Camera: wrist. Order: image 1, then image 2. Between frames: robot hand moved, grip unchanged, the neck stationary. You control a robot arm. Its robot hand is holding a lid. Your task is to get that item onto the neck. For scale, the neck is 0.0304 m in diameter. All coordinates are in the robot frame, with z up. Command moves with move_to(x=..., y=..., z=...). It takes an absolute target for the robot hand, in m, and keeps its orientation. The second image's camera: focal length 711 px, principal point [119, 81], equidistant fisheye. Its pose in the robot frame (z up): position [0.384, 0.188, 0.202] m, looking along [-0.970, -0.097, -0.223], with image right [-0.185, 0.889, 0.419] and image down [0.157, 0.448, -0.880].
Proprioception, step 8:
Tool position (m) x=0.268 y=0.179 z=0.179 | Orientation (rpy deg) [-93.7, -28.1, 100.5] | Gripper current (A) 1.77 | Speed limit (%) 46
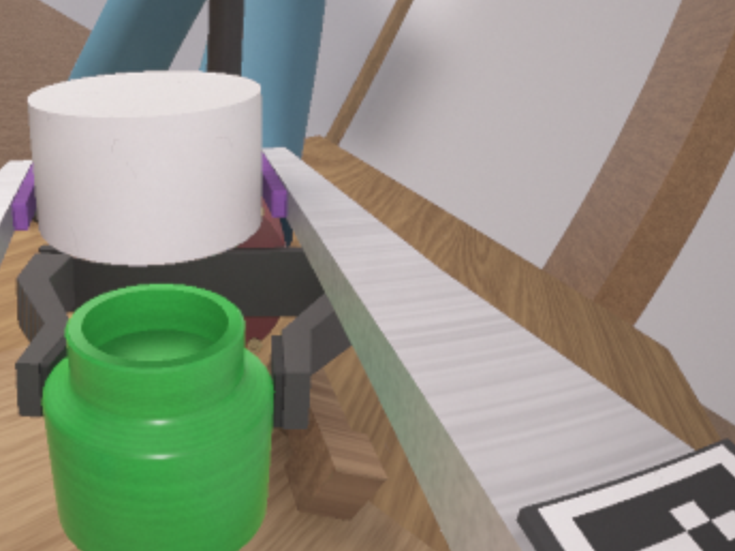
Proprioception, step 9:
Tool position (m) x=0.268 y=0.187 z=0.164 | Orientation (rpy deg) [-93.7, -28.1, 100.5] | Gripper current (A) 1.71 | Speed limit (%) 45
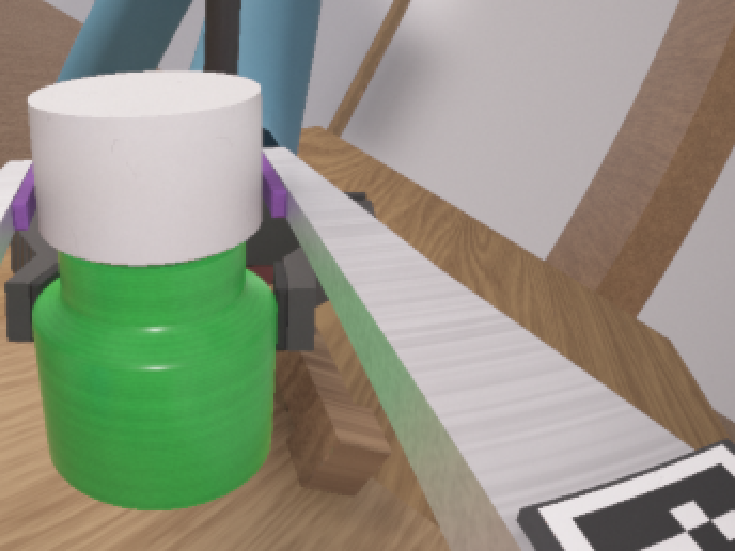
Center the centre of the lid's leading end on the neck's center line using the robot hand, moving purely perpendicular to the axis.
move_to(x=0.266, y=0.187, z=0.164)
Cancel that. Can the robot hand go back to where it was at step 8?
move_to(x=0.268, y=0.179, z=0.179)
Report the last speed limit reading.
45%
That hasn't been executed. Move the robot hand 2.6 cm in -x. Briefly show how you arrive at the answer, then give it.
Now at x=0.268 y=0.187 z=0.164
Move by x=-0.026 y=0.000 z=0.000
x: 0.268 - 0.026 = 0.242
y: 0.187 + 0.000 = 0.187
z: 0.164 + 0.000 = 0.164
Answer: move_to(x=0.242, y=0.187, z=0.164)
